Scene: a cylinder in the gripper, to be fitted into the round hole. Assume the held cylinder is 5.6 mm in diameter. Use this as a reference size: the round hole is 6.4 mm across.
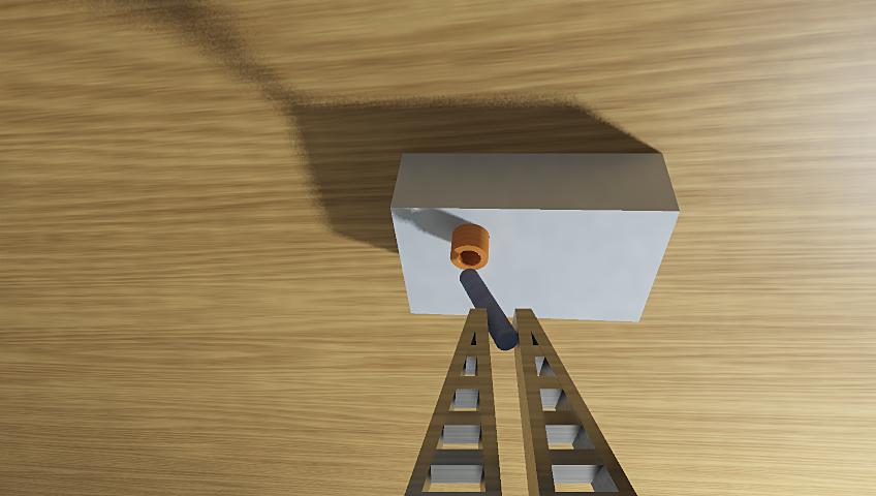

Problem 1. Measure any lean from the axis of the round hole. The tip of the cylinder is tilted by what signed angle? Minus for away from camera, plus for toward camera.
-26°

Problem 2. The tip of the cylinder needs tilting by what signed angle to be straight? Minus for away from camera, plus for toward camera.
+26°

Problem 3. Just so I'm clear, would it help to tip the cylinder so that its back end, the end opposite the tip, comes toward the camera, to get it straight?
No

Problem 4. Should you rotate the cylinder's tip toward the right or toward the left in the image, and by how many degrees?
Toward the right, 17°

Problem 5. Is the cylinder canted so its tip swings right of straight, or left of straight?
Left

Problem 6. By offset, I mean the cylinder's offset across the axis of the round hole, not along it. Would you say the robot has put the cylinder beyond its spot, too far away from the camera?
Yes
